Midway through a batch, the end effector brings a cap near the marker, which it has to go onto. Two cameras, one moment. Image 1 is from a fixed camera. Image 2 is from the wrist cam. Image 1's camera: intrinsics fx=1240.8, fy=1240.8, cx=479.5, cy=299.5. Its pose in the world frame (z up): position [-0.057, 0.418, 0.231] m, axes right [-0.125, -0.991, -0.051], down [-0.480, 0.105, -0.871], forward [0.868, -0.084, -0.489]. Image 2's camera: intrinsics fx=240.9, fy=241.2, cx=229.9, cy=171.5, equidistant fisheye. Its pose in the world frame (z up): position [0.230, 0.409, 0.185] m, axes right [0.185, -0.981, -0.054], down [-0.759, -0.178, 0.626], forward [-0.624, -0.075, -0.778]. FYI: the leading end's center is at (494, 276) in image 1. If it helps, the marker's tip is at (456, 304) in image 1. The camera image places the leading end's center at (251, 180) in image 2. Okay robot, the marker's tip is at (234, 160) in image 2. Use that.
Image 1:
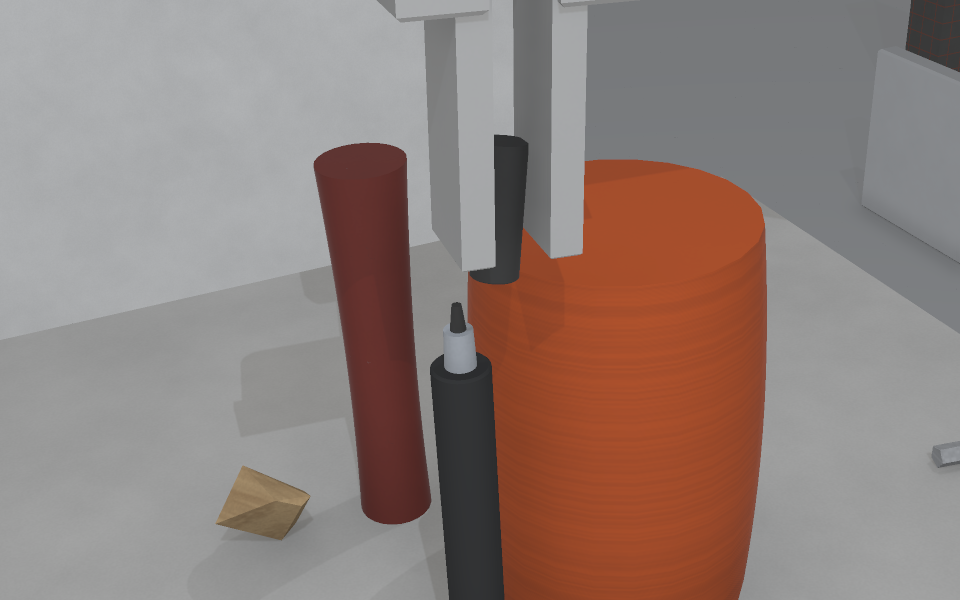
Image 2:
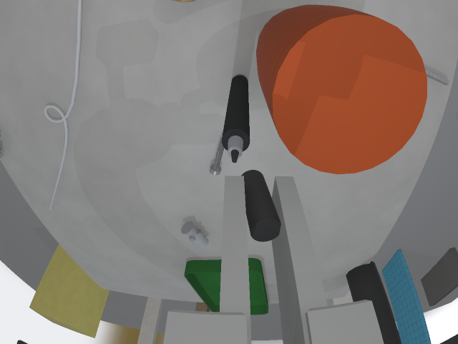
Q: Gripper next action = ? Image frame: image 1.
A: Tilt the cap's tail end 6.5° left and 8.7° to the near side, pivoting on its leading end. Move the cap 8.2 mm left and 2.0 mm to the far side. Then guide it straight on.
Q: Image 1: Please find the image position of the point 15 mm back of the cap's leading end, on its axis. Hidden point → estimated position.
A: (498, 206)
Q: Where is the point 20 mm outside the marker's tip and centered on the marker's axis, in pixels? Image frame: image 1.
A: (450, 219)
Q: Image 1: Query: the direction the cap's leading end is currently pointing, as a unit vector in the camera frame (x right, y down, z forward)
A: [-0.06, 0.94, 0.35]
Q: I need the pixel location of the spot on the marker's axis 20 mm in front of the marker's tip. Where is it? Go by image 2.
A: (232, 193)
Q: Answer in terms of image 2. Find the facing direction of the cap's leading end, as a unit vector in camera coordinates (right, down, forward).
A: [-0.10, -0.53, 0.84]
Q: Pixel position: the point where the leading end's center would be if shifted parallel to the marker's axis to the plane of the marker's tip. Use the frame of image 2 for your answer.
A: (251, 169)
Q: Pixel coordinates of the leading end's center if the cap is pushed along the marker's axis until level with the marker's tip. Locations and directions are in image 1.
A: (495, 306)
